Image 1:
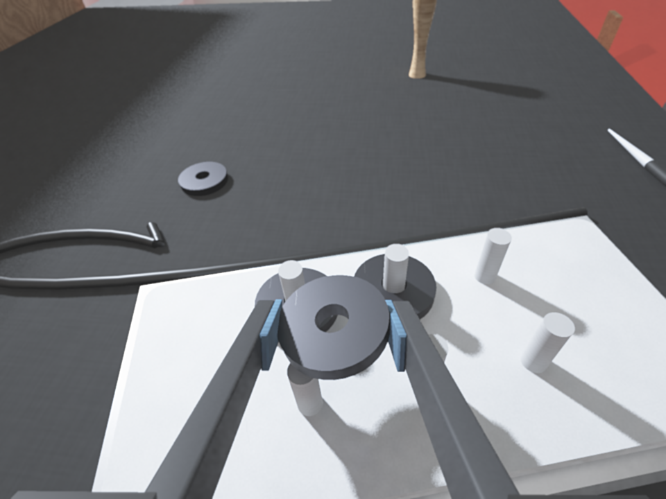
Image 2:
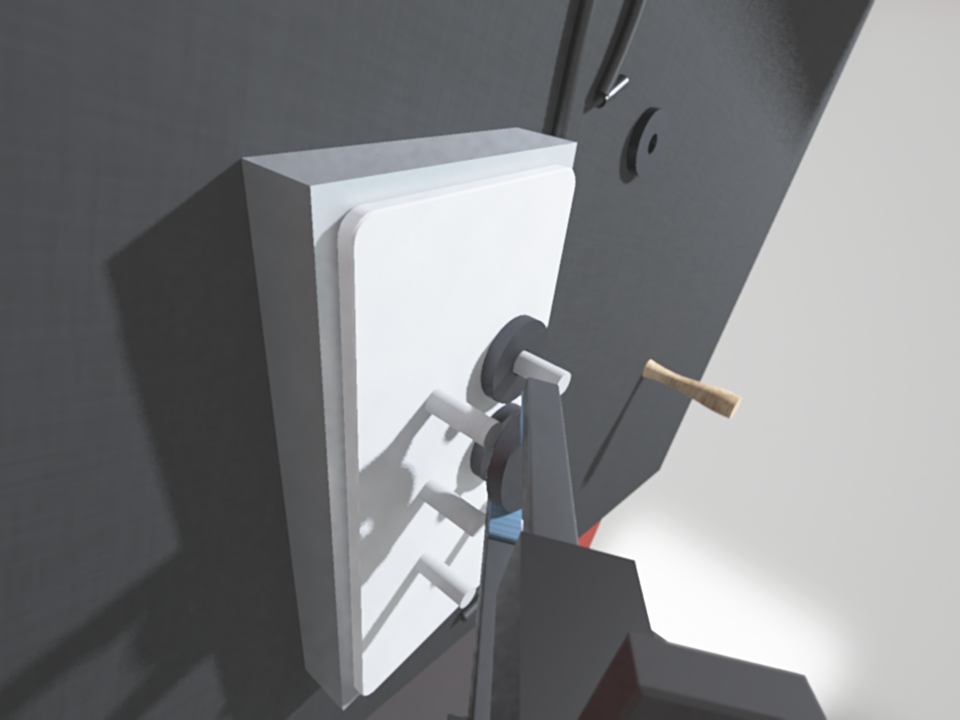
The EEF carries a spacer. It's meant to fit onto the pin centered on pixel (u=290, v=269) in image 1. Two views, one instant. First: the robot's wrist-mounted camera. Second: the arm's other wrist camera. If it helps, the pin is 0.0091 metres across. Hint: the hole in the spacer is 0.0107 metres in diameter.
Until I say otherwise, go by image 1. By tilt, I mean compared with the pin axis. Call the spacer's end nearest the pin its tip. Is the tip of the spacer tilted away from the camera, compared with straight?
No
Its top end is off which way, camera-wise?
Away from the camera.
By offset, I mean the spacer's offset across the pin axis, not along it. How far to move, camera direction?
32 mm away from the camera.
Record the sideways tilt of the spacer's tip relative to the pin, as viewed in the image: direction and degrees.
Right, 7°
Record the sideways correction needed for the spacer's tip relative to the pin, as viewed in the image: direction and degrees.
Left, 7°
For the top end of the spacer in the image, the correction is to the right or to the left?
right
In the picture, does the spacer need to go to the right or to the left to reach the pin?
It needs to go to the left.
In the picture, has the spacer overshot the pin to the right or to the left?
It has overshot to the right.
